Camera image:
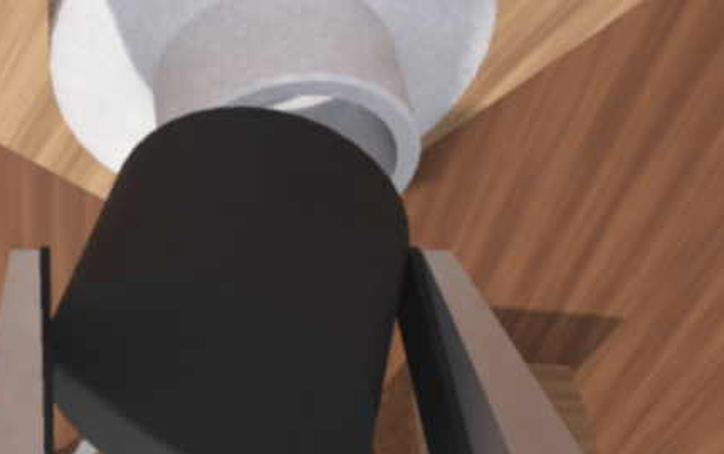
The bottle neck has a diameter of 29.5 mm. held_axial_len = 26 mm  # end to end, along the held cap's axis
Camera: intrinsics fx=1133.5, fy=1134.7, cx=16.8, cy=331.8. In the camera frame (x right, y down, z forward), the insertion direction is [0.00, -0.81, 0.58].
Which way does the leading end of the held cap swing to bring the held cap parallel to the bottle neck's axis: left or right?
left
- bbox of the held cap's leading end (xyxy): [113, 104, 410, 331]
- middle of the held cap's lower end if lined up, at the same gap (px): (298, 221)

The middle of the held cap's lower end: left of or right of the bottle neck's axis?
left

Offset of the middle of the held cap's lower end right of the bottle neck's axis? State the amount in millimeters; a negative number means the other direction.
-4.8
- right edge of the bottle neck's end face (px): (416, 148)
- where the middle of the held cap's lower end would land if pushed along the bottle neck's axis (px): (247, 180)
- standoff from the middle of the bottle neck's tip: 7.3 mm
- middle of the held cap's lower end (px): (255, 227)
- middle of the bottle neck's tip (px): (289, 173)
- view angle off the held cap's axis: 42.4 deg
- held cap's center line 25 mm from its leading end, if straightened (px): (285, 417)
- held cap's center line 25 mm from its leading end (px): (203, 391)
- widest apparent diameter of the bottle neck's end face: 252 px
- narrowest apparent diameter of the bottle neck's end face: 164 px

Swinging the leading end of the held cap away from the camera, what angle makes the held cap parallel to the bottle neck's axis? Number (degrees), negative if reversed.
-11.4

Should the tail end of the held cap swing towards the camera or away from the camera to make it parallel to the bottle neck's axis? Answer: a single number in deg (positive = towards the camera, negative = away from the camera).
-11.4
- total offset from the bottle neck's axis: 4.8 mm
